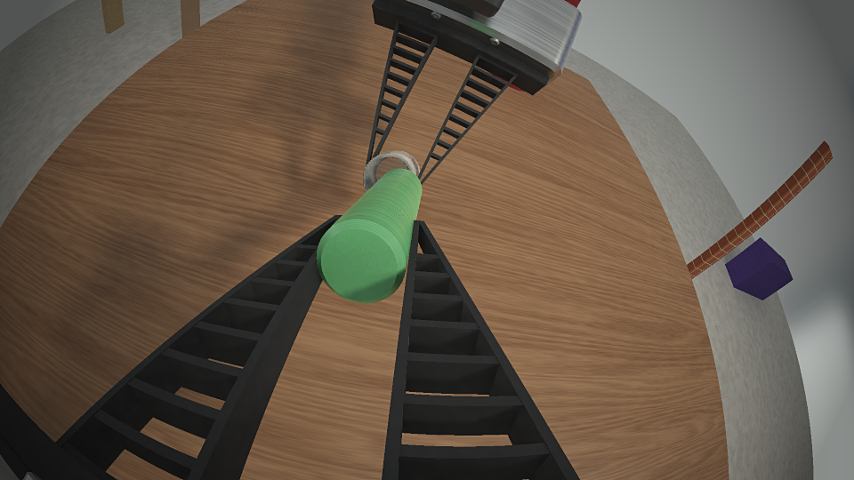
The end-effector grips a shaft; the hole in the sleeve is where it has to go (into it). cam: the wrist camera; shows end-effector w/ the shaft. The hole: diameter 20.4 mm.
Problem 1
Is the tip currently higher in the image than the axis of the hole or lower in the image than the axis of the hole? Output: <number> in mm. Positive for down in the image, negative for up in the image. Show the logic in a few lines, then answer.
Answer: Tip at x=400, y=189, hole at x=388, y=178
Gap along the axis ≈ 2.0 mm
Pushed straight in, it lands at x=400, y=188
Its miss has a component of 10.2 px down in the image
Scale that way ≈ 2.13 px/mm
Offset = 10.2 / 2.13 = 4.8 mm
Answer: +4.8
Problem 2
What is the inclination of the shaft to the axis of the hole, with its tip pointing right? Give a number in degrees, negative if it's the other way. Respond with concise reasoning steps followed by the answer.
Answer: Tip at x=400, y=189
50 mm back along its center line: x=383, y=219
If it were straight, that would be at x=387, y=207
The difference has a component of 3.8 px left
At about 3.18 px/mm, that's 3.8 / 3.18 = 1.2 mm
Its rear end leans asin(1.2 / 50) = 1° that way, so its tip points right
Answer: +1
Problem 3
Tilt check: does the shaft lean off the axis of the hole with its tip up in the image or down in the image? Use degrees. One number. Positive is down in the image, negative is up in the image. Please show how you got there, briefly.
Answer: Tip at x=400, y=189
50 mm back along its center line: x=383, y=219
If it were straight, that would be at x=387, y=207
The difference has a component of 12.4 px down in the image
At about 3.15 px/mm, that's 12.4 / 3.15 = 3.9 mm
Its rear end leans asin(3.9 / 50) = 4° that way, so its tip points up in the image
Answer: -4
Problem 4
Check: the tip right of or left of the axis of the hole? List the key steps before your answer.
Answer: Tip at x=400, y=189, hole at x=388, y=178
Gap along the axis ≈ 2.0 mm
Pushed straight in, it lands at x=400, y=188
Its miss has a component of 12.4 px right
Scale that way ≈ 2.14 px/mm
Offset = 12.4 / 2.14 = 5.8 mm
Answer: right
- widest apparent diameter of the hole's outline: 43 px
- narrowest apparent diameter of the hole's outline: 43 px
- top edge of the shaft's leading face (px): x=400, y=171
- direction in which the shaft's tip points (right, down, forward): [0.03, -0.34, 0.94]
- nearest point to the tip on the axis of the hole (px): x=387, y=179
